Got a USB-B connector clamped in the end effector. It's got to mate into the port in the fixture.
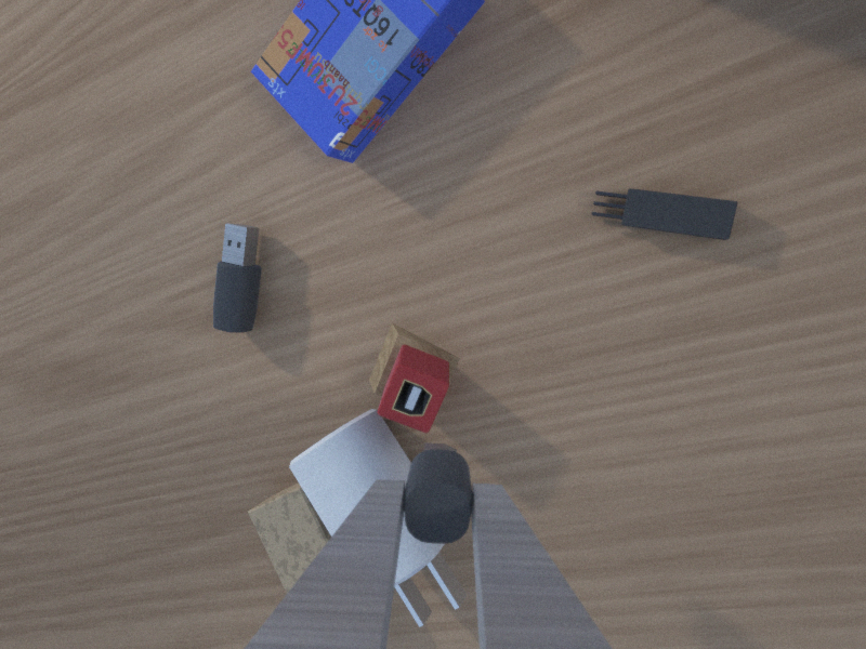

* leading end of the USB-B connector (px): (440, 460)
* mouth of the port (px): (412, 399)
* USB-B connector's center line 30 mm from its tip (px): (437, 508)
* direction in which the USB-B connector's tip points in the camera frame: [0.02, -0.02, 1.00]
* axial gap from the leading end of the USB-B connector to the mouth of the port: 17.4 mm
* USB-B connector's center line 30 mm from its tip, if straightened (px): (437, 544)
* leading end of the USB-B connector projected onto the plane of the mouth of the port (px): (441, 426)
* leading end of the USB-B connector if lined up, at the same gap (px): (407, 430)
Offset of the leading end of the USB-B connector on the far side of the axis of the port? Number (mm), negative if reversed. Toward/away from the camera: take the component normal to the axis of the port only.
6.8
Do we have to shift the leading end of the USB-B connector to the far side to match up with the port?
no
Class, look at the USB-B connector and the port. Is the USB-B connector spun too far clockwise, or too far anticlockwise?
anticlockwise
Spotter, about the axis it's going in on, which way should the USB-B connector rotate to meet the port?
Clockwise
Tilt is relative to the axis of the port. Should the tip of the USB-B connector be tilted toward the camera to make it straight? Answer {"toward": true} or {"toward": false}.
{"toward": true}
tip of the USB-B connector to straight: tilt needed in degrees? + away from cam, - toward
-13°
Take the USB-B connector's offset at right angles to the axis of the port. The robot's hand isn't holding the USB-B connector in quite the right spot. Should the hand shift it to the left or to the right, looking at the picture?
It should shift it to the left.
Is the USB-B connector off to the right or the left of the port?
It's off to the right.
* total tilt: 13 degrees
